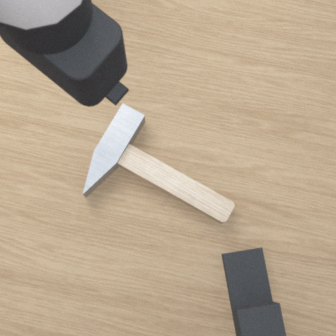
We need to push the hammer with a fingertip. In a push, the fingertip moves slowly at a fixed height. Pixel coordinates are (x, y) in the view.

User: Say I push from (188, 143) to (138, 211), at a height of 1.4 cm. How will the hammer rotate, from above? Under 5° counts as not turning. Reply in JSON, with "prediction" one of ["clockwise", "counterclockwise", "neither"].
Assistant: {"prediction": "clockwise"}

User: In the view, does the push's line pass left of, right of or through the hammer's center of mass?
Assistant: Right of it

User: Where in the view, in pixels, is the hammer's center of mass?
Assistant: (119, 148)
